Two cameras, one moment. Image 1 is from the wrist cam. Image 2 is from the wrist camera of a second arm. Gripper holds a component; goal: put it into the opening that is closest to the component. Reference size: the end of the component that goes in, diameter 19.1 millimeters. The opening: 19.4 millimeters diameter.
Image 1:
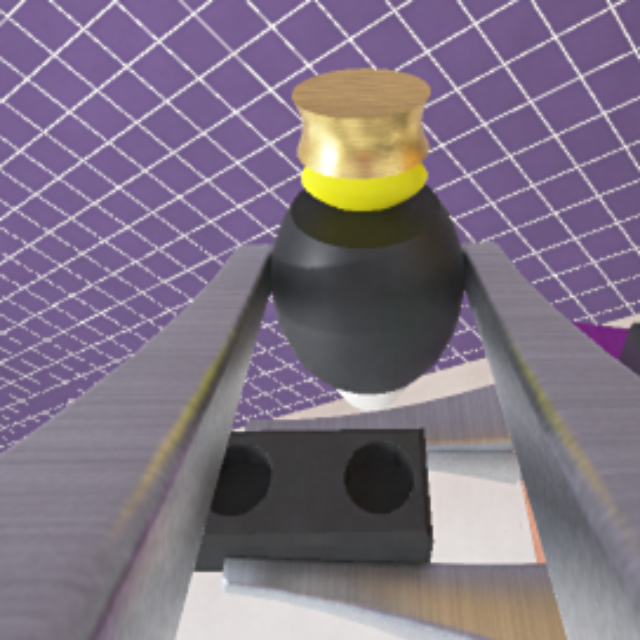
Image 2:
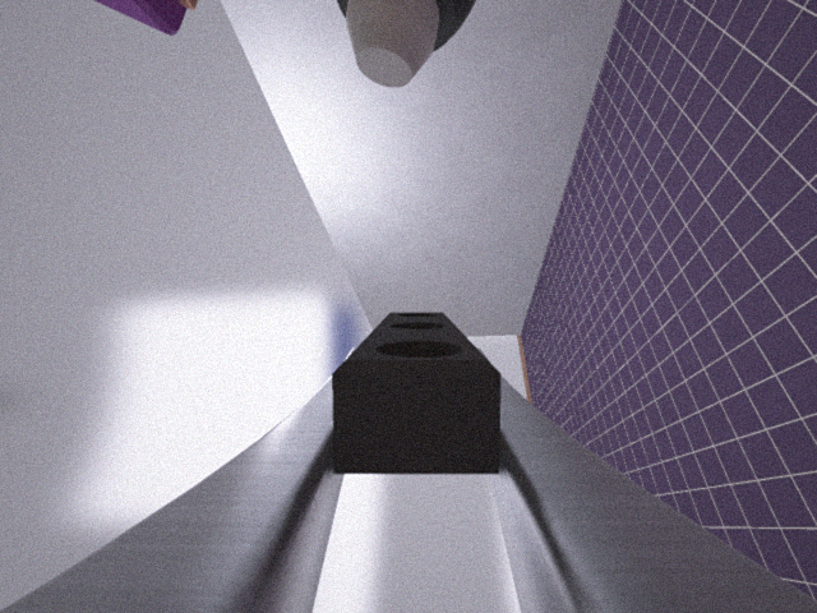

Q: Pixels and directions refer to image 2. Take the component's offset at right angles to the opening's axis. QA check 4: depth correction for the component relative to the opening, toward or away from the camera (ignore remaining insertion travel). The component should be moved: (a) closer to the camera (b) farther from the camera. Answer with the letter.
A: a
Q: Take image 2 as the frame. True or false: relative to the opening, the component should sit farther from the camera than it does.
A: False
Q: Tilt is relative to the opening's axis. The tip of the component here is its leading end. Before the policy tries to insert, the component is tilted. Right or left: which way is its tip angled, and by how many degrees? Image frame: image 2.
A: Left, 12 degrees
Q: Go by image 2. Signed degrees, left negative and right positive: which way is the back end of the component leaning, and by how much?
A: +12°
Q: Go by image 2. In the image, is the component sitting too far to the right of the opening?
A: No
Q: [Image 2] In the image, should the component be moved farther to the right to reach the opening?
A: Yes
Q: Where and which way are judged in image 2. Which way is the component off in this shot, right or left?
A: It's off to the left.
